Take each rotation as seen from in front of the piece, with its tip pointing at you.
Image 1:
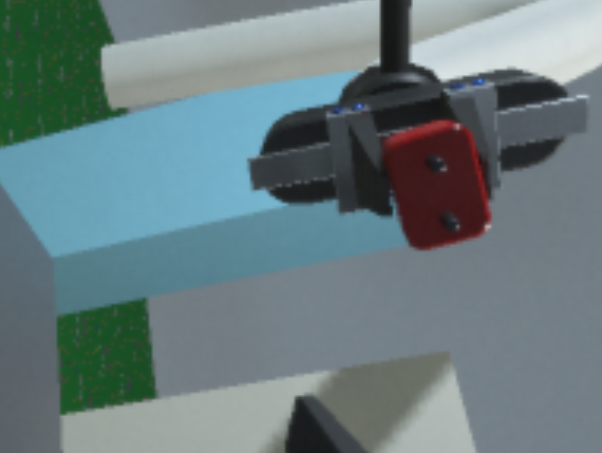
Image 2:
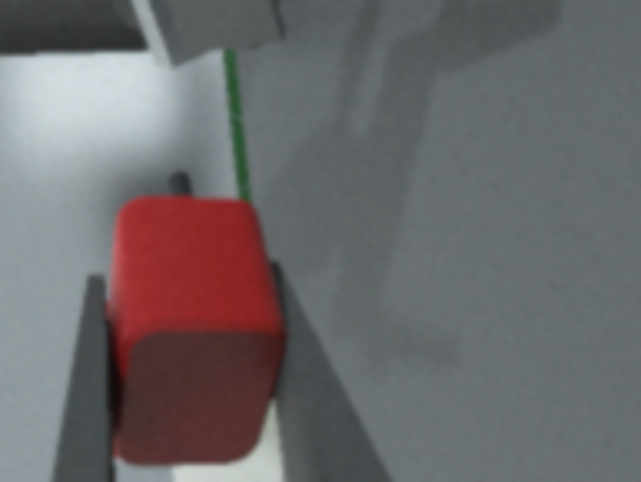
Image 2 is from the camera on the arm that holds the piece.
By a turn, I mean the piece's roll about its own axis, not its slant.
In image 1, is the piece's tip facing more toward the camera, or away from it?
toward
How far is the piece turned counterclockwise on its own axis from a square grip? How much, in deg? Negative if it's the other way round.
7.3
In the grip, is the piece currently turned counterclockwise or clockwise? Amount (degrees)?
counterclockwise, 7.3 degrees
